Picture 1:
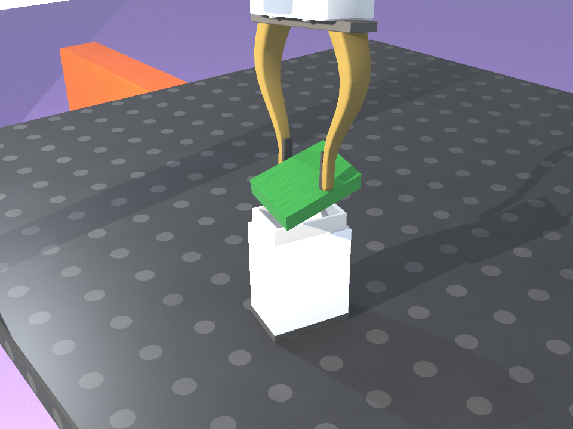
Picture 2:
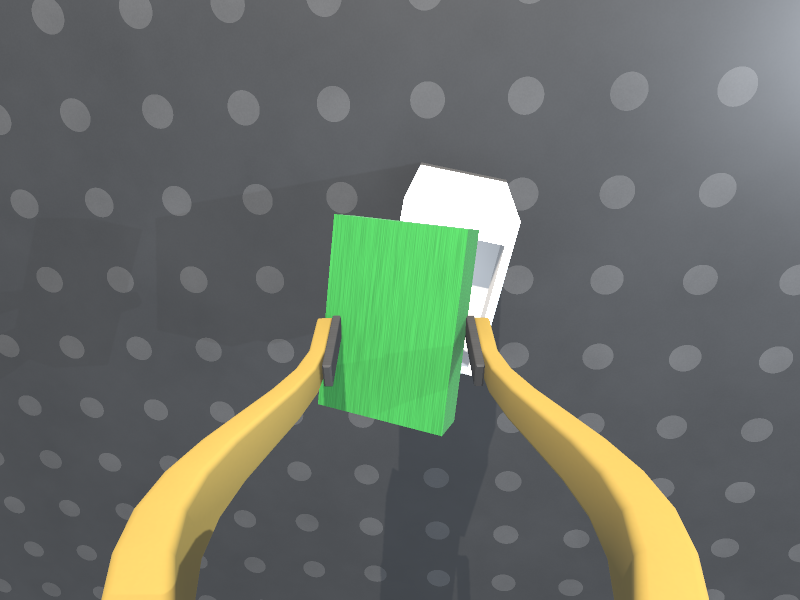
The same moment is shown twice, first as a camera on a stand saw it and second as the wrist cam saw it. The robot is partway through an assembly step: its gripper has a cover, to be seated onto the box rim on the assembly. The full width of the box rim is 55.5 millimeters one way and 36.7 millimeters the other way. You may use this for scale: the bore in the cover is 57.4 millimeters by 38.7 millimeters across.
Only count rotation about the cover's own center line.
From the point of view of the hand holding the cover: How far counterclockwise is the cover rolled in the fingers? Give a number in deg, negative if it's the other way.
-6.8

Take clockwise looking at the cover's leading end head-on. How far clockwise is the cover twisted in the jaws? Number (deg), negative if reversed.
-6.8

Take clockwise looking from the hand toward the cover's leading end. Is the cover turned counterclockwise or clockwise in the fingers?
Clockwise
